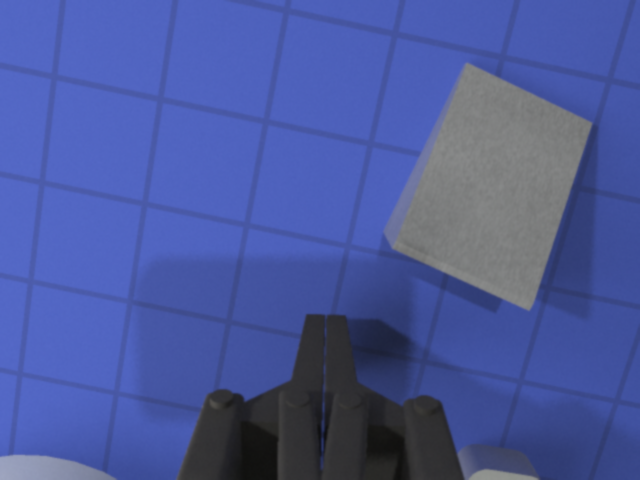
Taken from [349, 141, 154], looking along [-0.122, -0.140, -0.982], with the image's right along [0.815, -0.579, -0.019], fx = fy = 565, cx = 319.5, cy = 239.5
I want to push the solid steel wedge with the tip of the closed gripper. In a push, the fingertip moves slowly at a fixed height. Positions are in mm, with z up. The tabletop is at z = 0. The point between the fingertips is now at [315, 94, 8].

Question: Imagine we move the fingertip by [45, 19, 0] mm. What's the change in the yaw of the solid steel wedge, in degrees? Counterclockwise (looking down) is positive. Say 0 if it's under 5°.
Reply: -39

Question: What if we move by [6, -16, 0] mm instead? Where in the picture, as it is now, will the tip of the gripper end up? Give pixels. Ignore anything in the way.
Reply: [376, 383]

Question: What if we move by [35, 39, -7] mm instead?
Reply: [347, 157]

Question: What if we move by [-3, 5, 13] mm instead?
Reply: [304, 363]

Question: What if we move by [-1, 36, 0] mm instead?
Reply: [241, 247]
